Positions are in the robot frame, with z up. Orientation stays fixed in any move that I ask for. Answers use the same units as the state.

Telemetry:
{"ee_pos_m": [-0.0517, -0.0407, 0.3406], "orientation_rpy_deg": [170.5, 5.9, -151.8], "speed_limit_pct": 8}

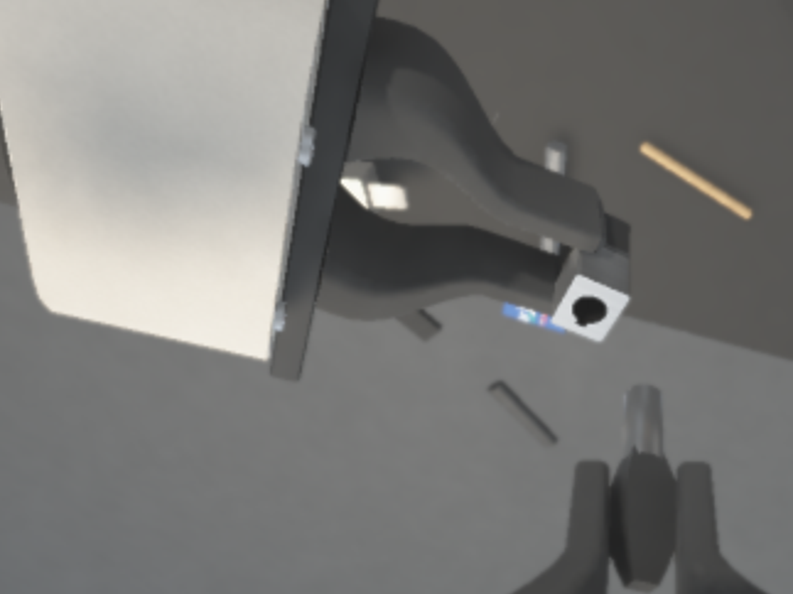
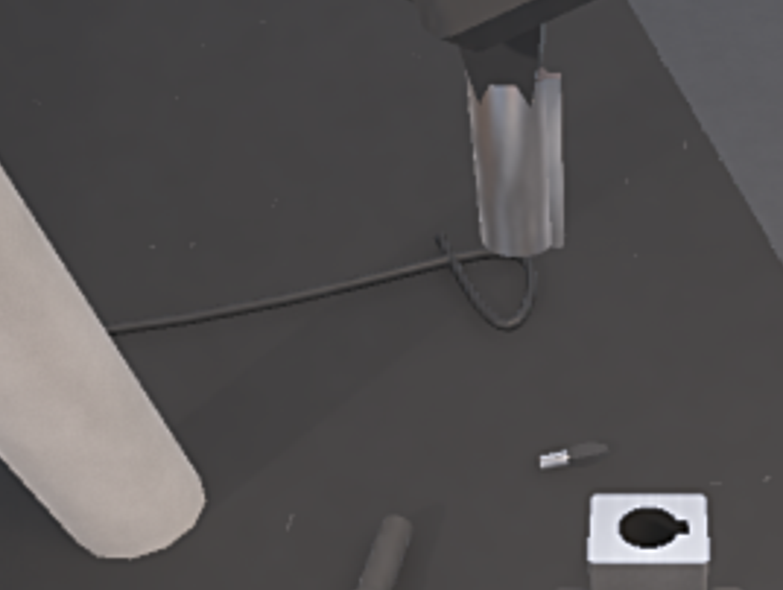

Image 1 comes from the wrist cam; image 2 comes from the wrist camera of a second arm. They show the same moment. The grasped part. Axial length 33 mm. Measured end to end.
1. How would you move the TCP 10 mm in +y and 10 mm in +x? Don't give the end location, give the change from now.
[0.0100, 0.0100, 0.0000]
